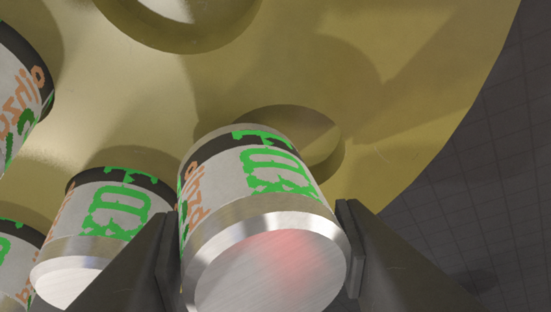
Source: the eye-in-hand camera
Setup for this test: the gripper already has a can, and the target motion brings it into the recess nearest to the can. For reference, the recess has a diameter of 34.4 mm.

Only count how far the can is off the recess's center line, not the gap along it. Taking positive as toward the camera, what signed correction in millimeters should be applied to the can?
+1 mm
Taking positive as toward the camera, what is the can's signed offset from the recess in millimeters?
-1 mm
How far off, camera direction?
1 mm too far from the camera.
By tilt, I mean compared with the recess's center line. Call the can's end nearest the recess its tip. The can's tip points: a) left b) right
a
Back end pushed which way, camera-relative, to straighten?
Away from the camera.
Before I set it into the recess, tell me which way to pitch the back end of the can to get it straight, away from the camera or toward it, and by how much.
Away from the camera by 14°
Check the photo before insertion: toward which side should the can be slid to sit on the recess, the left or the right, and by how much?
The right, 11 mm
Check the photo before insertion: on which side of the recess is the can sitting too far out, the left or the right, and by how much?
The left, 11 mm
